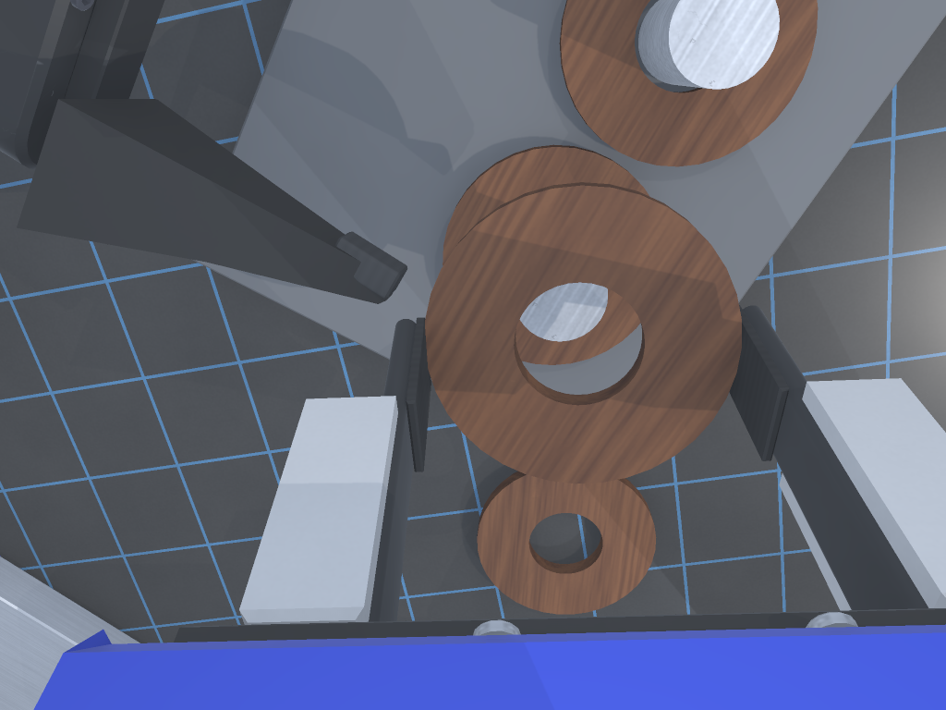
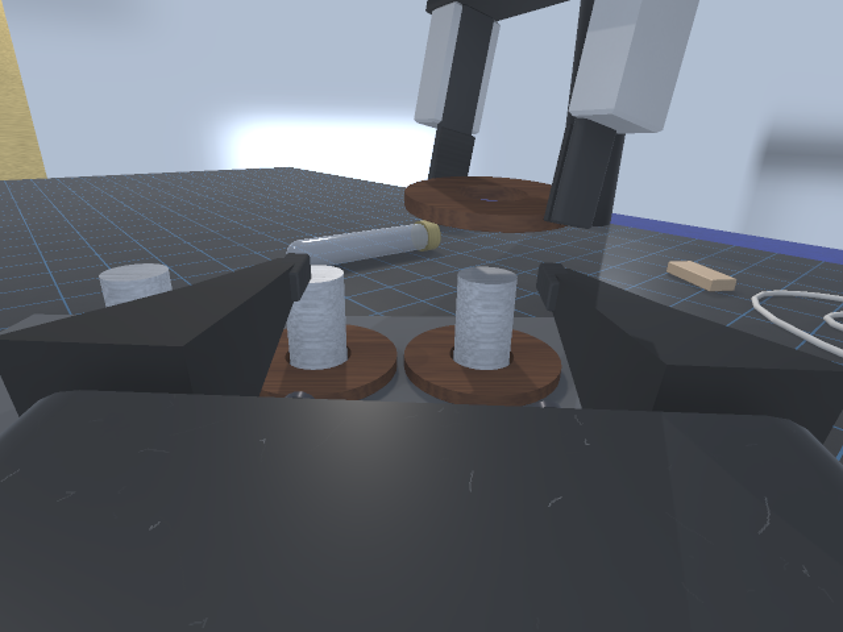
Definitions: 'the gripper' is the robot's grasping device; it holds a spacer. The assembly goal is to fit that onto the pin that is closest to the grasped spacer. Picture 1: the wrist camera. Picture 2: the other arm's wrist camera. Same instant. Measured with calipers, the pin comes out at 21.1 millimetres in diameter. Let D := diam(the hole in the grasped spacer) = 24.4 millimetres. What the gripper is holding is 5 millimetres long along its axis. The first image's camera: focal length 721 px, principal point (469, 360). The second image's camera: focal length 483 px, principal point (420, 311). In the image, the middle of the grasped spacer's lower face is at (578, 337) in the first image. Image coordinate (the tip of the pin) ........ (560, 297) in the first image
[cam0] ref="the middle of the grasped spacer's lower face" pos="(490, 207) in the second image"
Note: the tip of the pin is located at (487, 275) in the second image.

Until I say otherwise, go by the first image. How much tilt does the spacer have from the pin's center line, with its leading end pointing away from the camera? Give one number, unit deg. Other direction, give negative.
3
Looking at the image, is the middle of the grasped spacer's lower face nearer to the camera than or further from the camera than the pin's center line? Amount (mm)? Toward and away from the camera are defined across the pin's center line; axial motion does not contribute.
Further, 1.2 mm
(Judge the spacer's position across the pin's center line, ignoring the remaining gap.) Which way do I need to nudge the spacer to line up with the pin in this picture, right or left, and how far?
Left, 1.7 mm
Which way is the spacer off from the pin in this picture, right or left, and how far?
Right, 1.7 mm
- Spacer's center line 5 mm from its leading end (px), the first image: (578, 345)
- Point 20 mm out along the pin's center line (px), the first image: (566, 327)
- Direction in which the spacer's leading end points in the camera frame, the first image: [0.13, -0.35, 0.93]
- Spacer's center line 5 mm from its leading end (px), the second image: (491, 193)
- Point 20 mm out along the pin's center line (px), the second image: (491, 219)
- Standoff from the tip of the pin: 23.4 mm
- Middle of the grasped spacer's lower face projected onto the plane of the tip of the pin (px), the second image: (485, 273)
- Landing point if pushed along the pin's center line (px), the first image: (569, 300)
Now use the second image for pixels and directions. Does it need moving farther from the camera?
No.
